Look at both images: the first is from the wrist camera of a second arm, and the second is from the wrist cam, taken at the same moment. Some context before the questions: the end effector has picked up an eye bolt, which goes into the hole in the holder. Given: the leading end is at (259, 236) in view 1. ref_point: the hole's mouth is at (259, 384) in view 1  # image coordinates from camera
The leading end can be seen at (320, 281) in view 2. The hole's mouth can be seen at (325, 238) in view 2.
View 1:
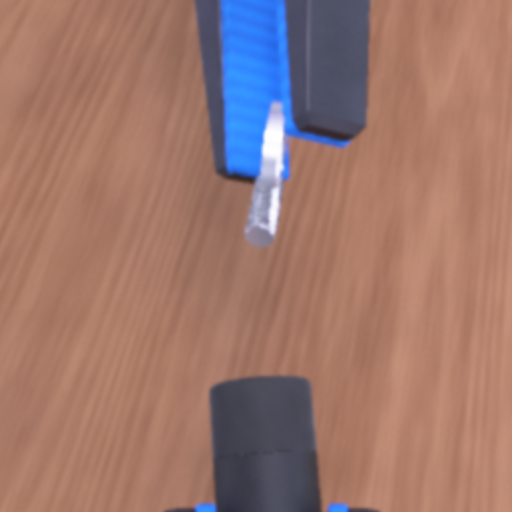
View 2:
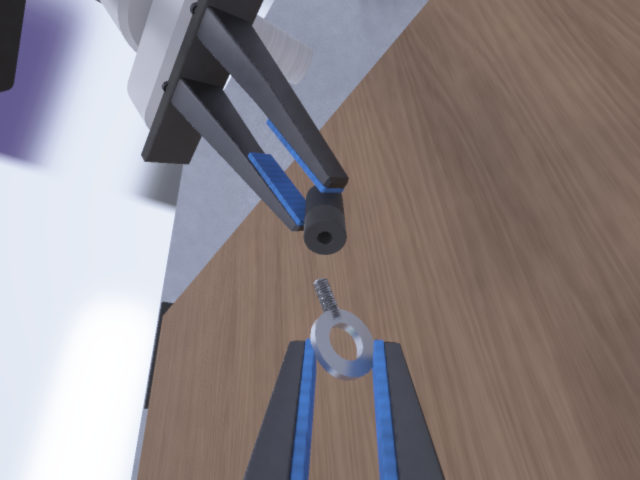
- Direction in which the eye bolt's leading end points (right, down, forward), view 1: [-0.12, 0.71, -0.70]
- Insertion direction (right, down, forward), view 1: [0.07, 0.96, -0.27]
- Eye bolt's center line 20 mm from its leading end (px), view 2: (349, 358)
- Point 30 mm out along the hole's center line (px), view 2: (326, 311)
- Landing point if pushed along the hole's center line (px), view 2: (320, 240)
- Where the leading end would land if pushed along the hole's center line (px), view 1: (270, 382)

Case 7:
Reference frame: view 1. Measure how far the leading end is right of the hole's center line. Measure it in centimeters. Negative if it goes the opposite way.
0.1

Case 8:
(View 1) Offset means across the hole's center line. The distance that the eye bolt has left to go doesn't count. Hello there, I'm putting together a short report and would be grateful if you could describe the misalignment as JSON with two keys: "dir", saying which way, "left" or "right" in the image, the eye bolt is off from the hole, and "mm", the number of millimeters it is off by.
{"dir": "right", "mm": 1}

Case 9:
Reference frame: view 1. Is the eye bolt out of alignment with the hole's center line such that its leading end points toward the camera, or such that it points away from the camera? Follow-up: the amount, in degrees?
Toward, 30°

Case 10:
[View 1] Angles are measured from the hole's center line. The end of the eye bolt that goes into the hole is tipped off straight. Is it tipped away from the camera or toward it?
toward

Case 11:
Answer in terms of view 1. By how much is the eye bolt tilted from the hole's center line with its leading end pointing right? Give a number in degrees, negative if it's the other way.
-10

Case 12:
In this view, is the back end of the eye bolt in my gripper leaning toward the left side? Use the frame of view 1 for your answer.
No

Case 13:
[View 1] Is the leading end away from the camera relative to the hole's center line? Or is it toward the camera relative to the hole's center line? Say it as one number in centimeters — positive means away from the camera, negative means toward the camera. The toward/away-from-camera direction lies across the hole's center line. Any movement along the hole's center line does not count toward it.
-0.1

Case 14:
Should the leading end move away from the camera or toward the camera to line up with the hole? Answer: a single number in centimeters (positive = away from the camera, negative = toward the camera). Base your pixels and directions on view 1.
0.1

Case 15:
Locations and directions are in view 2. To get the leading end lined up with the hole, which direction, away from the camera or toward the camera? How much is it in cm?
Toward, 0.1 cm
